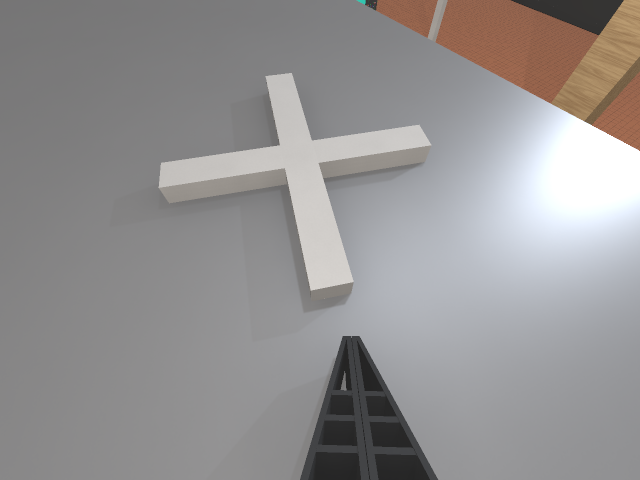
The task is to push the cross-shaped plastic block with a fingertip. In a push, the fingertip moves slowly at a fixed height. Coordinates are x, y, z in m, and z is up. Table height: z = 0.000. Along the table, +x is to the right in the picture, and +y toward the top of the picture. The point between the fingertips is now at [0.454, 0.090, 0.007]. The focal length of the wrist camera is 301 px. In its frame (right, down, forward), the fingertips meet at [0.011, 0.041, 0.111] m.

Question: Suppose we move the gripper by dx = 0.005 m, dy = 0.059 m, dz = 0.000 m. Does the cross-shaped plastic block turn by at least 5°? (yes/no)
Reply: yes
